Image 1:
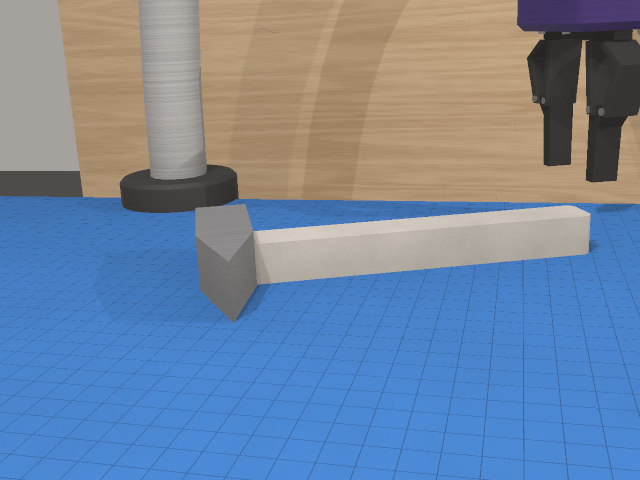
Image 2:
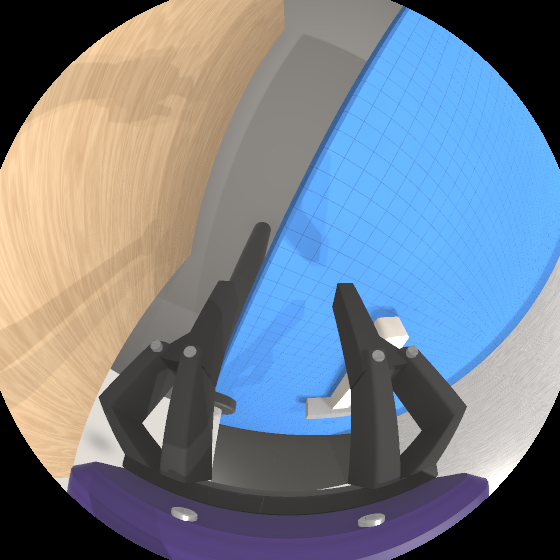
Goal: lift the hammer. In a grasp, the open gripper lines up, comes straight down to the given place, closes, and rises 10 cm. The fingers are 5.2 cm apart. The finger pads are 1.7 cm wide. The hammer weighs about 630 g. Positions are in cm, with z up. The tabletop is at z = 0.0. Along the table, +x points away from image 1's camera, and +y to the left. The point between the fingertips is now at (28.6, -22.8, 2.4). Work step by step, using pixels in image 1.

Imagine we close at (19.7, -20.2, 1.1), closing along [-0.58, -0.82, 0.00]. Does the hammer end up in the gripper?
Open fingertips: (535, 219) and (628, 230)
Their height above the table: 1.1 cm
Way in: clear.
The fingers overlap it by 1.0 cm from their tips.
They meet a corner or a slope.
That's too steep for friction to hold.
Answer: No
